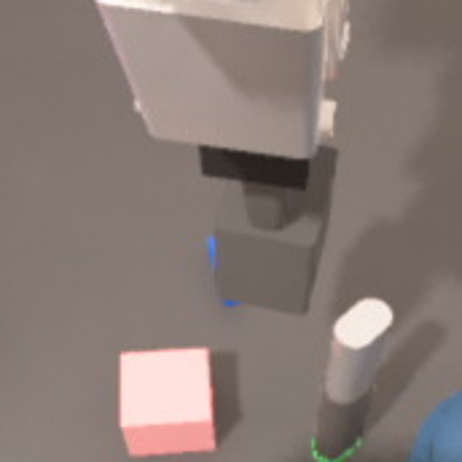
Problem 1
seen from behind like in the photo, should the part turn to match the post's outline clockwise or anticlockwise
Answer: clockwise

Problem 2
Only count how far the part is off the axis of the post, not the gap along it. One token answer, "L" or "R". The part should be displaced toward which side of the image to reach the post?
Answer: R

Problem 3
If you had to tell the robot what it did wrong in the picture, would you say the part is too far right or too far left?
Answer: I'd say it's too far left.

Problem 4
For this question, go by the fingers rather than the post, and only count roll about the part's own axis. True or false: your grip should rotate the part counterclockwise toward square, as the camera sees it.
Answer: True

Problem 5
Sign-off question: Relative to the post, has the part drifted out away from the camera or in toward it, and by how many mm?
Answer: Out away from the camera, 6.3 mm
